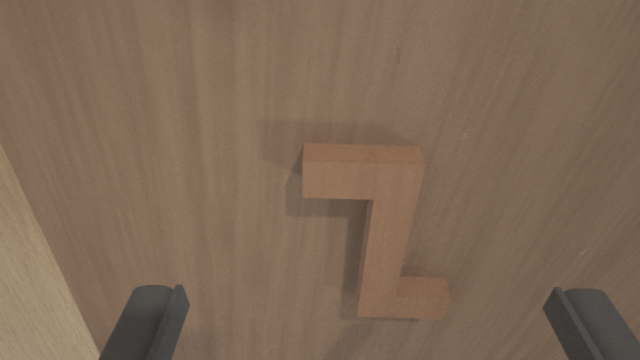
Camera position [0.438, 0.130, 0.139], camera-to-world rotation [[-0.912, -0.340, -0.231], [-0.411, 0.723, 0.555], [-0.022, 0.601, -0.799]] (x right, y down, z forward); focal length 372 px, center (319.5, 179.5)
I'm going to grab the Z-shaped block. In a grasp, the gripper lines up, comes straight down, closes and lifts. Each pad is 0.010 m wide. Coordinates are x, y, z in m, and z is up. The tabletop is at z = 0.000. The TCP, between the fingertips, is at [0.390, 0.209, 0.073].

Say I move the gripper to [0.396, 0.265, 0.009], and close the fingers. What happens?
A finger hits the Z-shaped block on the way in.
